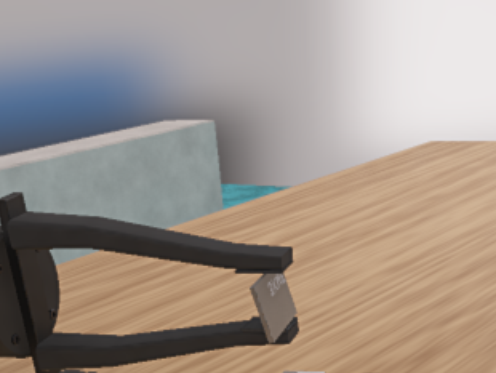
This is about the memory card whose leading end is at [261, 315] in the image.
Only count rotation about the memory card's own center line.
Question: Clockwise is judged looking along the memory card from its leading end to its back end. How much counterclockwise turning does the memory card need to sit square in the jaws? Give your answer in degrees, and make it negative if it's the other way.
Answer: -14
